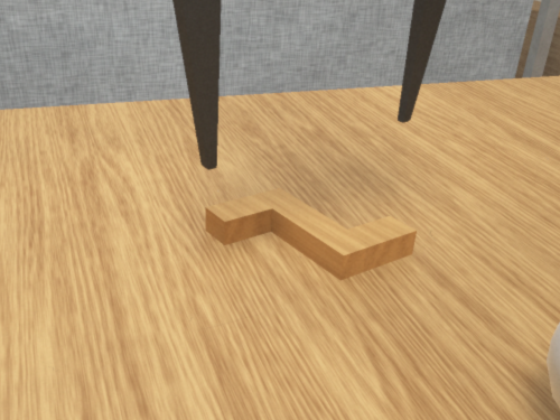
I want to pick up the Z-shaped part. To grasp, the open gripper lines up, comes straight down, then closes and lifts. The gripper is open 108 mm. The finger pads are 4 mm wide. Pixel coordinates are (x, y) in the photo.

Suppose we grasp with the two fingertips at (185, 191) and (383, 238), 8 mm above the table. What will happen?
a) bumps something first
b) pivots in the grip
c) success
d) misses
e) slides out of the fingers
a
